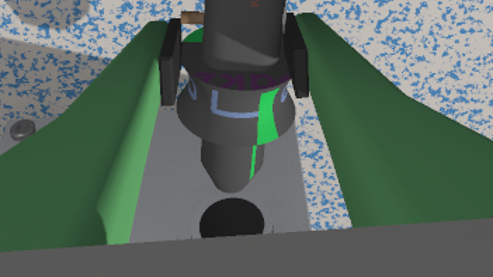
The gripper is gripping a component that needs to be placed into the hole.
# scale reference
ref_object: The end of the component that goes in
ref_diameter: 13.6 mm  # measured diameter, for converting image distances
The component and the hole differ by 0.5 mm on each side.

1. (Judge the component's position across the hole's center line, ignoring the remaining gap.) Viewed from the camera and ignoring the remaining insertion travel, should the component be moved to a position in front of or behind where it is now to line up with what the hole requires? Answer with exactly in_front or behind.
in_front

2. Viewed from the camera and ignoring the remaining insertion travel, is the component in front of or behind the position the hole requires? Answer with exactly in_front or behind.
behind

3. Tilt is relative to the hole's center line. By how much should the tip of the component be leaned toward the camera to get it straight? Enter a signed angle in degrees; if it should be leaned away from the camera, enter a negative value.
-5°

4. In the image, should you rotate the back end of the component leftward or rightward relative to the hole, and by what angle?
Leftward, 6°

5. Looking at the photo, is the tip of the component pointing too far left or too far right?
It's pointing too far left.

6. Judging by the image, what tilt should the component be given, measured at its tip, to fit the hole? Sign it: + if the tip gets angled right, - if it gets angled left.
6°
